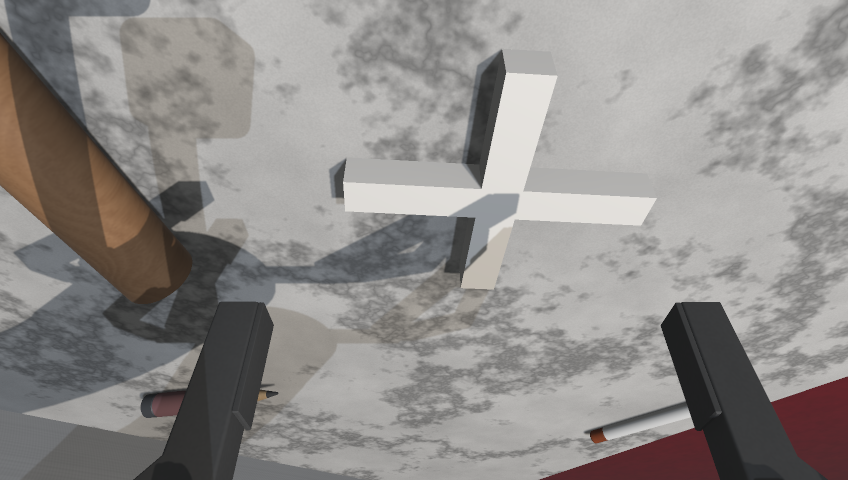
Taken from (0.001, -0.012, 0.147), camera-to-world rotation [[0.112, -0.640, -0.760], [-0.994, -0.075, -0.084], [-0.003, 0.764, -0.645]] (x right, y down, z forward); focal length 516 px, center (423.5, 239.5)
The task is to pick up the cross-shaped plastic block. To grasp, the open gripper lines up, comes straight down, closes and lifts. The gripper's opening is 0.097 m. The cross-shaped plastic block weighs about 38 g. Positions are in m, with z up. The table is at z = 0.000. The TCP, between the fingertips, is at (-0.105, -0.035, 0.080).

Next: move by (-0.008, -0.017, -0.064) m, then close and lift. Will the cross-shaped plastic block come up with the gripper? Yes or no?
No
